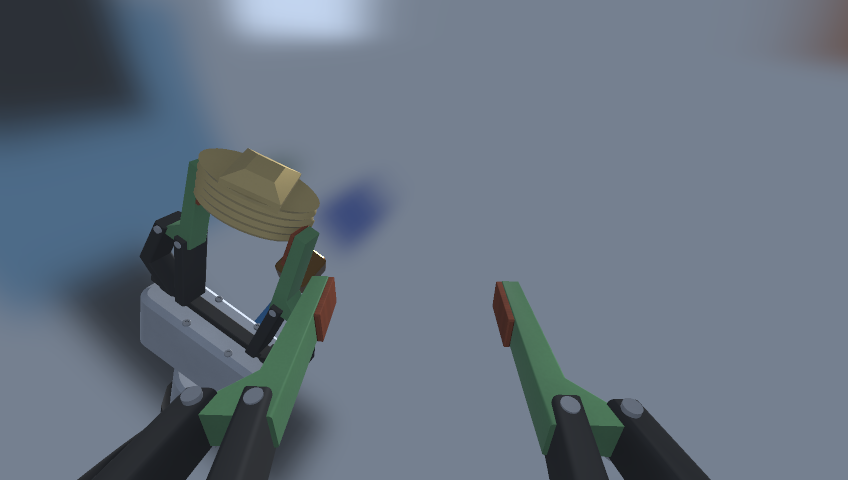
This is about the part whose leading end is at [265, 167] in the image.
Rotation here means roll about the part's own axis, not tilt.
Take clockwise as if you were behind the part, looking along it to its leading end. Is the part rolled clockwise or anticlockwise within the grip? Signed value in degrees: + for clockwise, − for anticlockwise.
19
